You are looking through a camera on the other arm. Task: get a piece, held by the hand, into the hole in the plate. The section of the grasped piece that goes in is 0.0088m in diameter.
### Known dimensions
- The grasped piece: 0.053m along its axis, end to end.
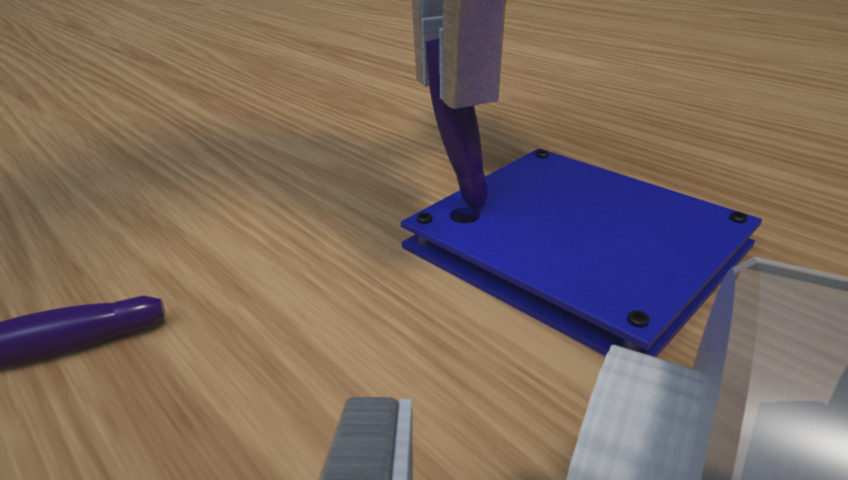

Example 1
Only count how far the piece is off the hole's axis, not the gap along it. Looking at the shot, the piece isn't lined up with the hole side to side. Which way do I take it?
Left

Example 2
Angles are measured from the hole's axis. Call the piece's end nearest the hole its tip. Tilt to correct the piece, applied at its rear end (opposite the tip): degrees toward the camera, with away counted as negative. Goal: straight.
10°

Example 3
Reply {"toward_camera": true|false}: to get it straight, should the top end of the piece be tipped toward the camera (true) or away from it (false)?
{"toward_camera": true}

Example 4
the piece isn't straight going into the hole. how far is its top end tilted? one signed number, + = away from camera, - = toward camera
+10°

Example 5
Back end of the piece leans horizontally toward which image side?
Left

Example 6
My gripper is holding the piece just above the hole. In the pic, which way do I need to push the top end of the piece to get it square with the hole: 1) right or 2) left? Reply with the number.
1

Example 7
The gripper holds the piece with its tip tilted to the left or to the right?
The tip is tilted to the right.

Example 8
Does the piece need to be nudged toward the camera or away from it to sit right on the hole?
Toward it

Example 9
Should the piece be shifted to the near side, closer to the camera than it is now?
Yes
